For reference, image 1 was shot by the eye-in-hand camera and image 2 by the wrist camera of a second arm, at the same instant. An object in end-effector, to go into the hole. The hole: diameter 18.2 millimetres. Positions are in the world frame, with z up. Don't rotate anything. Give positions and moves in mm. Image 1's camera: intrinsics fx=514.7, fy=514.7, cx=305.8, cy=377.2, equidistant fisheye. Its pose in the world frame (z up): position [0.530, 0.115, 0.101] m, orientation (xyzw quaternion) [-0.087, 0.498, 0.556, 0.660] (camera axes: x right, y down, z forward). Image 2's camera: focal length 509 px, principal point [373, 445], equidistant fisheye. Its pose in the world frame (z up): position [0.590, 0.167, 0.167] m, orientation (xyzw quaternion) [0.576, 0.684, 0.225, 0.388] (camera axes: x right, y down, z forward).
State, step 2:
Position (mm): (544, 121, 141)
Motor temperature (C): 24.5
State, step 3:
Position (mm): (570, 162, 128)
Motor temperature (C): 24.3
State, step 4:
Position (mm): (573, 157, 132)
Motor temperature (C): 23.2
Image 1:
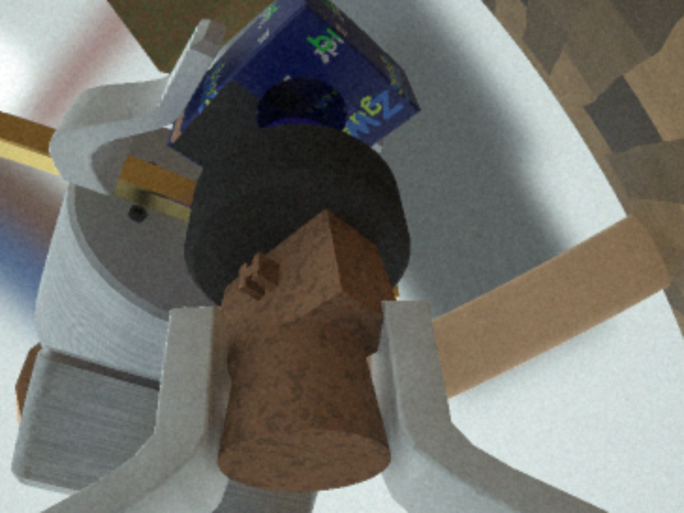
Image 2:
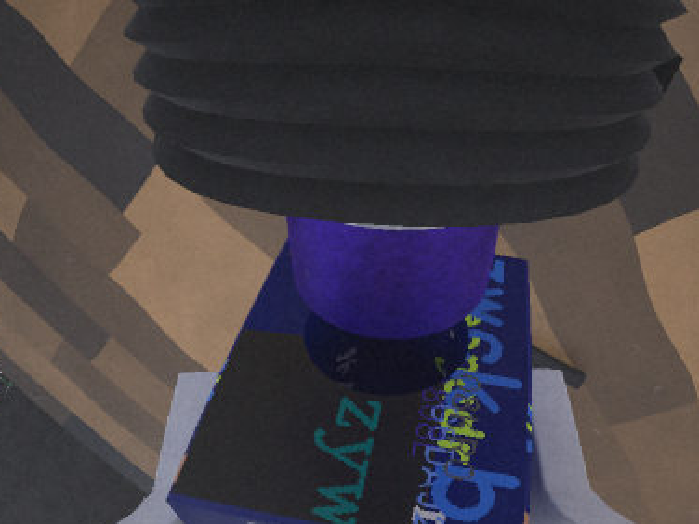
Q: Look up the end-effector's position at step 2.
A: (544, 121, 141)
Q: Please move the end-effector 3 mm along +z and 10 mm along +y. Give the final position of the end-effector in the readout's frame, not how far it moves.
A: (573, 167, 135)
